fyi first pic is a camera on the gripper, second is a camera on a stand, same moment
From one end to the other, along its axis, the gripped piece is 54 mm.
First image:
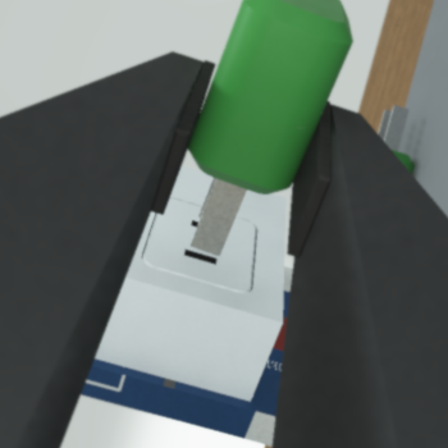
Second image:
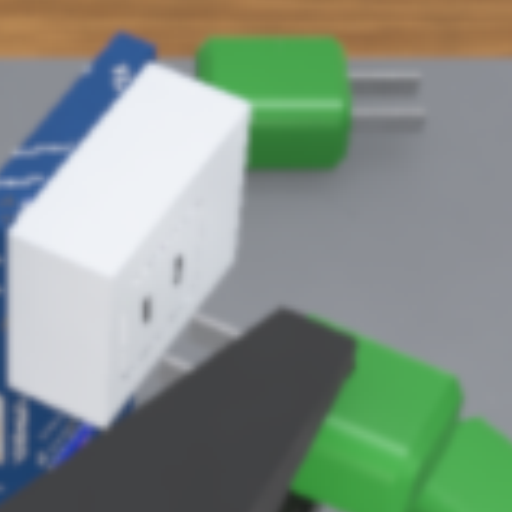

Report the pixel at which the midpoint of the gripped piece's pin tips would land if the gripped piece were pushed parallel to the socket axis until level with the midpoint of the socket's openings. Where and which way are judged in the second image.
(131, 327)

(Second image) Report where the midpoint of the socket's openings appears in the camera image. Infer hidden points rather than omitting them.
(162, 289)

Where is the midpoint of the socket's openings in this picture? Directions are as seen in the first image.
(203, 241)

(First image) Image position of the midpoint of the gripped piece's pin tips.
(208, 235)

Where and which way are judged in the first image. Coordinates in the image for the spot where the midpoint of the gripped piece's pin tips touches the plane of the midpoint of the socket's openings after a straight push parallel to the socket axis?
(196, 270)

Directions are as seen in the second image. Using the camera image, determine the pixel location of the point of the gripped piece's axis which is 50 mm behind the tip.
(413, 450)

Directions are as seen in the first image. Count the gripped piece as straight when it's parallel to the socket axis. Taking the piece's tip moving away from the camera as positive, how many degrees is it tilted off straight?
-3°

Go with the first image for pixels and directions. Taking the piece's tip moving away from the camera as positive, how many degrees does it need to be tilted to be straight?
3°

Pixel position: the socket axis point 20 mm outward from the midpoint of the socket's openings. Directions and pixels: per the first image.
(229, 166)

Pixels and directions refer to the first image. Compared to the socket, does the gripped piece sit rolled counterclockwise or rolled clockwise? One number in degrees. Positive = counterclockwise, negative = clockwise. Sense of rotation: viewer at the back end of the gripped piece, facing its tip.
-2

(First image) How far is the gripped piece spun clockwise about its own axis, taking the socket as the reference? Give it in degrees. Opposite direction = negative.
2

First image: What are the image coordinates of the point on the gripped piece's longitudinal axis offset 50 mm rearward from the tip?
(296, 15)

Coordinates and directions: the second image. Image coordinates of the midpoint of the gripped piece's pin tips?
(174, 346)

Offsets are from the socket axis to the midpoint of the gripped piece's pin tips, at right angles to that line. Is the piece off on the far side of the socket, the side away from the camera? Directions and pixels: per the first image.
No

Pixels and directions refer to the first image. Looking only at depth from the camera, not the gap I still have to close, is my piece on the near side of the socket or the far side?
It's on the near side.

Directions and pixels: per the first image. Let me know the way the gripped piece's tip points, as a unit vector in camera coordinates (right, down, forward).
[-0.36, 0.87, 0.34]

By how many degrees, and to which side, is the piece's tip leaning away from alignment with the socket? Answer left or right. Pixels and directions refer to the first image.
2 degrees, left

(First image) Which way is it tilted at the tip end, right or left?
left

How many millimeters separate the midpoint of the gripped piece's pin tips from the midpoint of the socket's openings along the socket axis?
9 mm
